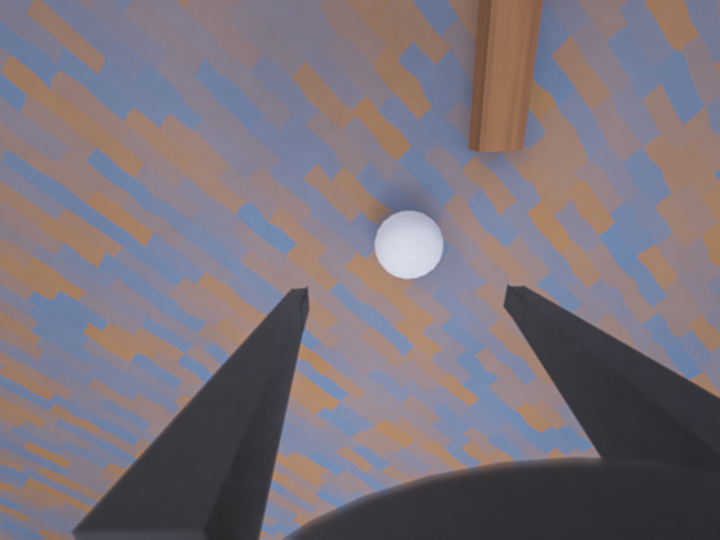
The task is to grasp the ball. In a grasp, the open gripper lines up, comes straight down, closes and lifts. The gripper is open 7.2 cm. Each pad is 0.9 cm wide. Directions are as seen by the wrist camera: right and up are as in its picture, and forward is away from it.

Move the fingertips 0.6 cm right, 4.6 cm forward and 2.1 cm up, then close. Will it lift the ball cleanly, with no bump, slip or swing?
Yes.
